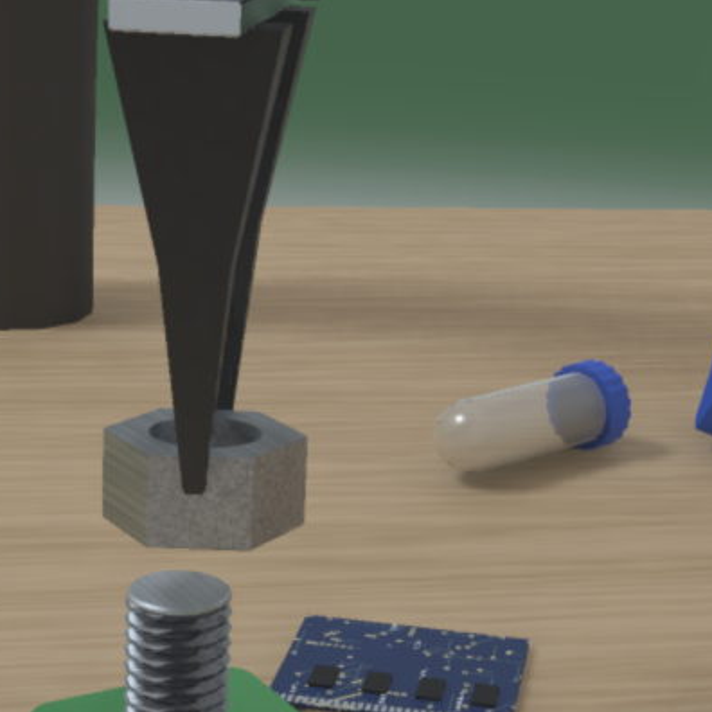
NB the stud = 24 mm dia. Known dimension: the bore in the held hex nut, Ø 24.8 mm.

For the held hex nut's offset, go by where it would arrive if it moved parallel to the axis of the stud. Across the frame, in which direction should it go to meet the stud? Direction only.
left
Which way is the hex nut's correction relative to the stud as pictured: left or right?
Left
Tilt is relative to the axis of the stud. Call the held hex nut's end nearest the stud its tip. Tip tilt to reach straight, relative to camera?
3° away from the camera.
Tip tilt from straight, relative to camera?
3° toward the camera.
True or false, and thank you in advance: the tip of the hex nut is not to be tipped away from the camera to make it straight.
False
